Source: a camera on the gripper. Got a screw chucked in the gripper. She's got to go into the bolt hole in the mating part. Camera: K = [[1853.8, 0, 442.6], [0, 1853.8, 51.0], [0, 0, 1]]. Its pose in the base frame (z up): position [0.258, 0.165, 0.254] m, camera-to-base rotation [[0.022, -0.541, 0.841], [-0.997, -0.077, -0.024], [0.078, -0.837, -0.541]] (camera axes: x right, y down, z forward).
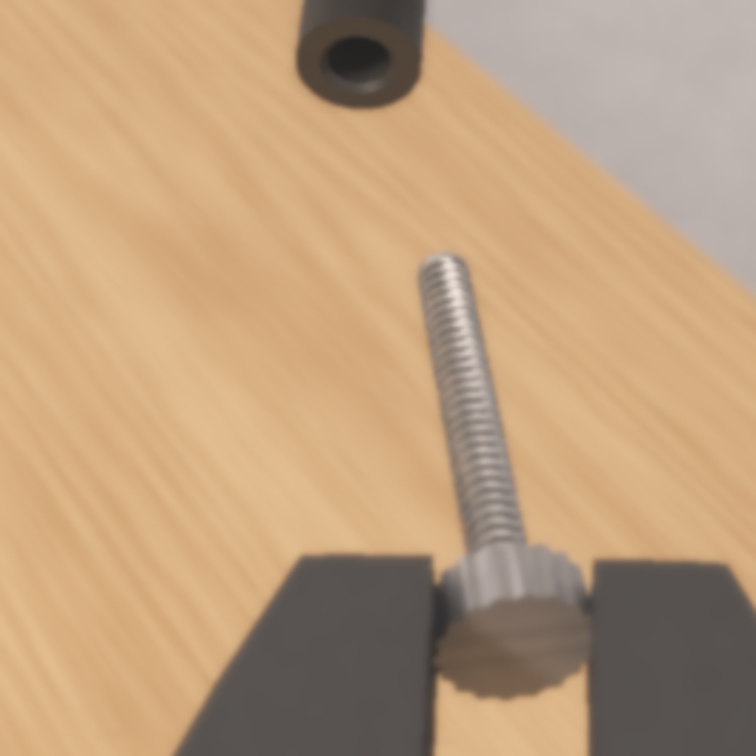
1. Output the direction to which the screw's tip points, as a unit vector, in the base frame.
[0.99, 0.15, 0.02]

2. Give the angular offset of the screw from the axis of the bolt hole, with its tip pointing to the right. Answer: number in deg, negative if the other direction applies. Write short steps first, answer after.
Tip at (442,271)
20 mm back along its center line: (500,566)
If it were straight, that would be at (426,606)
The difference has a component of 68.6 px to the right
At about 22.01 px/mm, that's 68.6 / 22.01 = 3.1 mm
Its tail end leans asin(3.1 / 20) = 9° that way, so its tip points to the left
Answer: -9

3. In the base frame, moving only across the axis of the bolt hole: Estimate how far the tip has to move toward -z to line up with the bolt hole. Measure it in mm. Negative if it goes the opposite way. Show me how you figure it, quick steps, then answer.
Move to the right ≈ -5.6 mm, along [0.00, -1.00, 0.01]
Move away from the viewer ≈ 0.3 mm, along [0.18, -0.01, -0.98]
z: -5.6 × 0.01 + 0.3 × -0.98 = -0.4 mm
Answer: 0.4

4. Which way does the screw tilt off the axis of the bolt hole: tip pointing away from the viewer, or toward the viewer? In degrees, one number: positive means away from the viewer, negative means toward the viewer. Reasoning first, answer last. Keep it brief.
If it were straight, the screw would be seen about 50° from end-on
It's seen about 42° from end-on
Its tail end leans 50 - 42 = 8° toward the viewer, so its tip points away from the viewer
Answer: 8

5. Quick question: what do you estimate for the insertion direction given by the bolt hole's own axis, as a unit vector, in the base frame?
[0.98, 0.00, 0.18]

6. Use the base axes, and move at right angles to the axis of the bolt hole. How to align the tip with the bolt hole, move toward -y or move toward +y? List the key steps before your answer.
Move to the right ≈ -5.6 mm, along [0.00, -1.00, 0.01]
Move away from the viewer ≈ 0.3 mm, along [0.18, -0.01, -0.98]
y: -5.6 × -1.0 + 0.3 × -0.01 = 5.6 mm
Answer: +y
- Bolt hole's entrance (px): (358,64)
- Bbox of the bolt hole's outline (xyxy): [326, 41, 390, 87]
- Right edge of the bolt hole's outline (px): (390,67)
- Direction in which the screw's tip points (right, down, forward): [-0.13, -0.57, 0.81]
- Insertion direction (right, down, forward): [0.04, -0.68, 0.73]
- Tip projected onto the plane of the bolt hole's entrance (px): (451,68)
